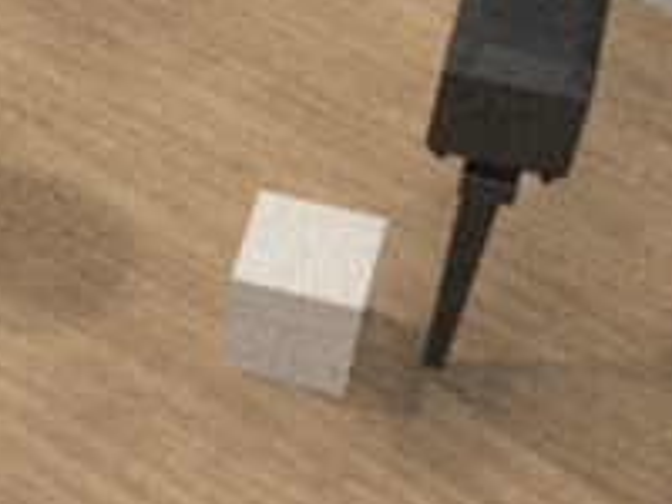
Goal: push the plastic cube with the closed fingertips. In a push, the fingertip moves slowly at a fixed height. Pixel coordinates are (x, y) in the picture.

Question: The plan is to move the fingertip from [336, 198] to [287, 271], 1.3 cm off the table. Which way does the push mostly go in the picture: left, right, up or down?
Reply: down

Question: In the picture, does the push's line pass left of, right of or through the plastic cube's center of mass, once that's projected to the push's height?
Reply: Left of it

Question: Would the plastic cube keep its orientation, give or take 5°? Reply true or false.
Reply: false
